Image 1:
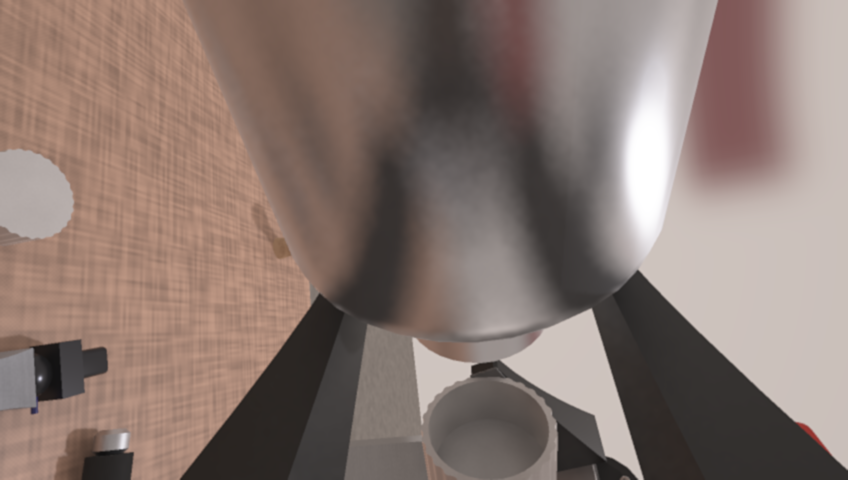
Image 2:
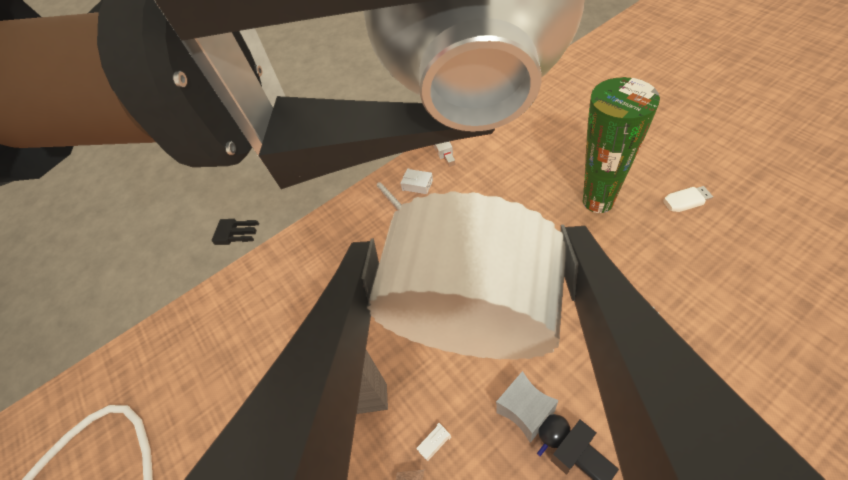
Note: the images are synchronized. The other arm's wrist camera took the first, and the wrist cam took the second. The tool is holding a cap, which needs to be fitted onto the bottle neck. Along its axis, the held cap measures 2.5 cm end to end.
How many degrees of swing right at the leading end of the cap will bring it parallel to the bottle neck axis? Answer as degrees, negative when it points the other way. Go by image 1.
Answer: -1
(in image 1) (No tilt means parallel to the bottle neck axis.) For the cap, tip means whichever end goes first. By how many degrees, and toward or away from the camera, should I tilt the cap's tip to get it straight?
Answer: 13 degrees, toward the camera.
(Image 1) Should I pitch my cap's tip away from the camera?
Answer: No.
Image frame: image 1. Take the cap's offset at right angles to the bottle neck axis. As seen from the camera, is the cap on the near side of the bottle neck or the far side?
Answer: near
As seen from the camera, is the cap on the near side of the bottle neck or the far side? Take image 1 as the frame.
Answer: near
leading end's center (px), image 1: (487, 424)
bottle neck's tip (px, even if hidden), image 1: (476, 303)
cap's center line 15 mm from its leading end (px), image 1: (489, 453)
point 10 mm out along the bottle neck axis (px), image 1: (478, 326)
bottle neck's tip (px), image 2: (480, 90)
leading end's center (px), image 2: (475, 241)
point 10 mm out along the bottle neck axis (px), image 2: (482, 112)
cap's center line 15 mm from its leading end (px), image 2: (466, 292)
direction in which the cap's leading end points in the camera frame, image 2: [0.21, -0.86, 0.46]
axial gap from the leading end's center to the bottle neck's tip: 0.0574 m
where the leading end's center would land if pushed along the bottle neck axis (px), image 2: (464, 92)
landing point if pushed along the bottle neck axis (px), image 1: (477, 318)
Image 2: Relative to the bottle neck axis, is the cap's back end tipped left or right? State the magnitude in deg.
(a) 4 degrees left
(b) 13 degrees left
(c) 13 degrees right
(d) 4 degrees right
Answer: b
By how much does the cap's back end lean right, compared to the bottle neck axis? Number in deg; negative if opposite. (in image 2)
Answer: -13
